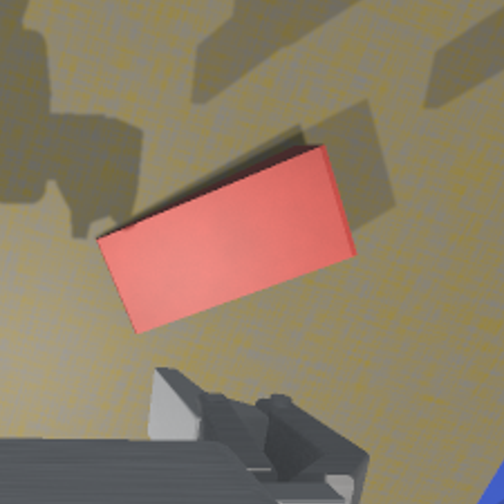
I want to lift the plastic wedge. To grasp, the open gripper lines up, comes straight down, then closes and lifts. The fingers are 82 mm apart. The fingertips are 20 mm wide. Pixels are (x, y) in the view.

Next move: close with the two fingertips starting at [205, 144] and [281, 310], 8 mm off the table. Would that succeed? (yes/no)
yes
